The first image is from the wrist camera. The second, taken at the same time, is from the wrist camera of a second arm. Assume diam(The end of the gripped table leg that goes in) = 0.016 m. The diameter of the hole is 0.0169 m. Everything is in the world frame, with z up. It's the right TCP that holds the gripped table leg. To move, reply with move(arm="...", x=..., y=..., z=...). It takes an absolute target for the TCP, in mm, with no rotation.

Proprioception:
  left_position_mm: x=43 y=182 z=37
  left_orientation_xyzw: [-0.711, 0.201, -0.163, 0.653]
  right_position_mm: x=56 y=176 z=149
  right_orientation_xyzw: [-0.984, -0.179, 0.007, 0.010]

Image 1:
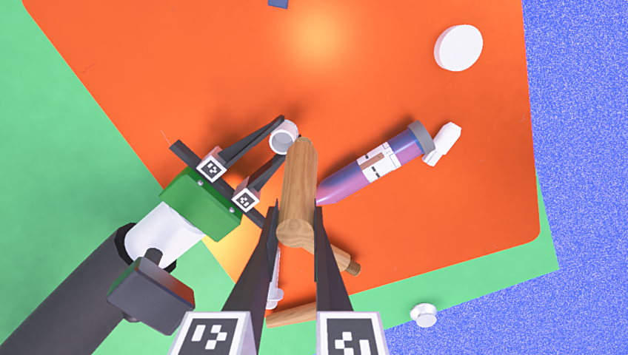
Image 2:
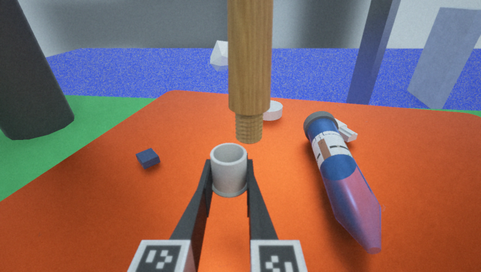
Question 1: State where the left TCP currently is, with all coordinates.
x=43 y=182 z=37

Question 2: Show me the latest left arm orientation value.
[-0.711, 0.201, -0.163, 0.653]
